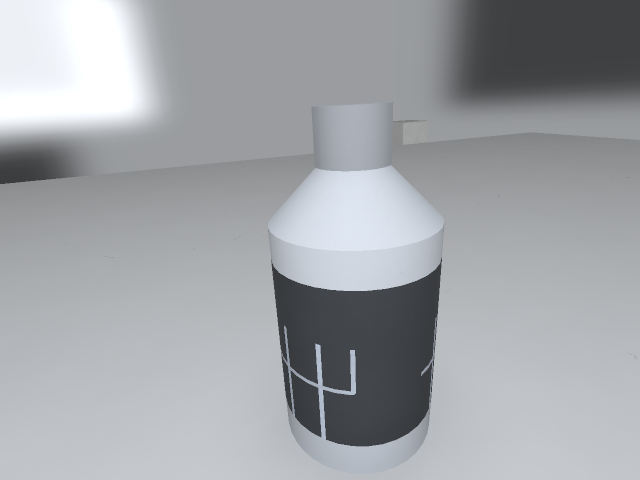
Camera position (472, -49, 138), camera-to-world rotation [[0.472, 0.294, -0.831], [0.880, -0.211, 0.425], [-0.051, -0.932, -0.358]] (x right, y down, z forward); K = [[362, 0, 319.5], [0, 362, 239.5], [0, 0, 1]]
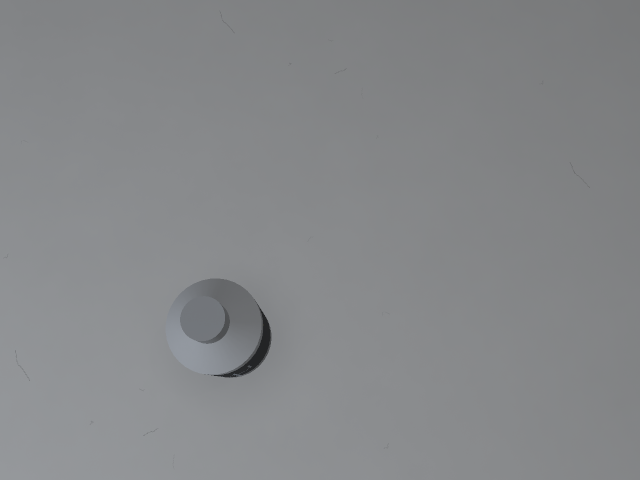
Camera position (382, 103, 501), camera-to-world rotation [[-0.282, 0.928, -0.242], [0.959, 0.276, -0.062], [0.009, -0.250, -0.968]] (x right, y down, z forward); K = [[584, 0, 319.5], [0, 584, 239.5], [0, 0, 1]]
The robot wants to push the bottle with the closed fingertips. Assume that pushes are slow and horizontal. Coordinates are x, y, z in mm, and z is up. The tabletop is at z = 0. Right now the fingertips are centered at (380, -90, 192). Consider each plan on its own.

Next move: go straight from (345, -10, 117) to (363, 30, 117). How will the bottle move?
It starts to tip over.

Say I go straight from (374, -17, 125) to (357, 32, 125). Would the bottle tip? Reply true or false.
true

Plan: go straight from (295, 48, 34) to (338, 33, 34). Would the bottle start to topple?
No.
